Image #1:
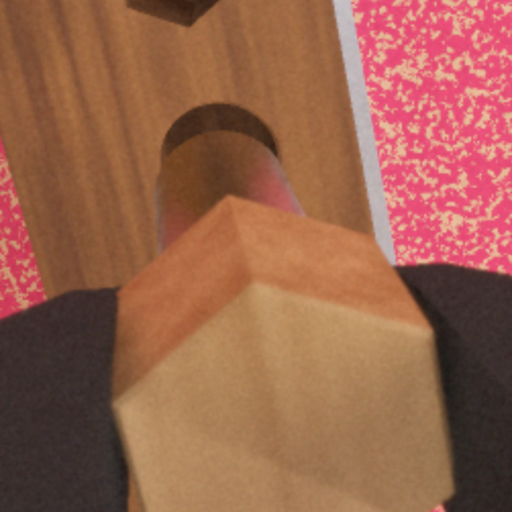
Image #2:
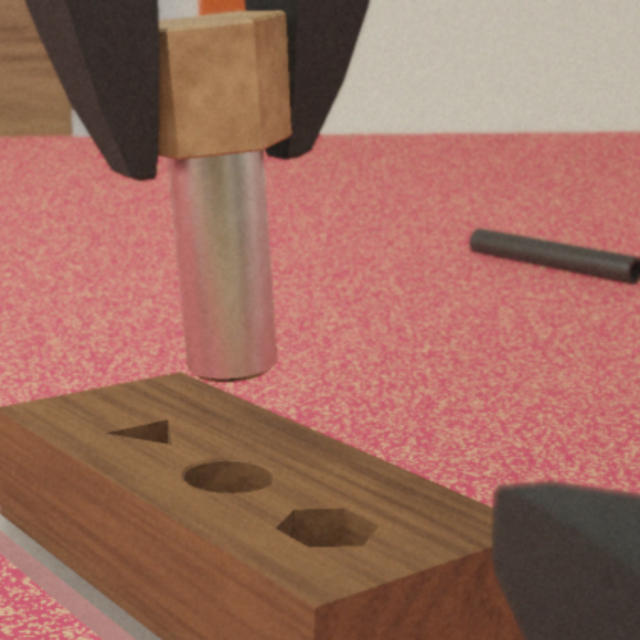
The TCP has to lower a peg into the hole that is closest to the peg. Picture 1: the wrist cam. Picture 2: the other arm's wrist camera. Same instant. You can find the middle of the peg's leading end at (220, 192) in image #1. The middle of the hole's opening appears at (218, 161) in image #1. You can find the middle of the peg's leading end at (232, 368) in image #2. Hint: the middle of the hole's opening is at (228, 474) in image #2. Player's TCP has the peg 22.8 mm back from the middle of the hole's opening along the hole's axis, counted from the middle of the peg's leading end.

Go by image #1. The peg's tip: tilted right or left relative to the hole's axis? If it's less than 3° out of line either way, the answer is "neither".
Left

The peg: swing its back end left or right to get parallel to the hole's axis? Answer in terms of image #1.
Left

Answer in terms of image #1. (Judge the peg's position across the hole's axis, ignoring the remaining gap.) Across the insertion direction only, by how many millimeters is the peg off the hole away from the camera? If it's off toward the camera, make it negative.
-3.0 mm

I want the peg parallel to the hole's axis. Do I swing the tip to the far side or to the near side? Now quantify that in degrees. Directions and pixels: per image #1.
Near side, 1°
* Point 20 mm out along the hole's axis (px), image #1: (214, 206)
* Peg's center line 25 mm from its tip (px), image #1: (239, 264)
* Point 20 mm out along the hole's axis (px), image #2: (230, 378)
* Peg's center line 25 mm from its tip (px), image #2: (222, 239)
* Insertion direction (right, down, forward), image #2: [0.00, 0.95, 0.33]
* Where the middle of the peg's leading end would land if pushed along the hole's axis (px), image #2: (231, 480)
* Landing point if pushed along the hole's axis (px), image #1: (223, 142)
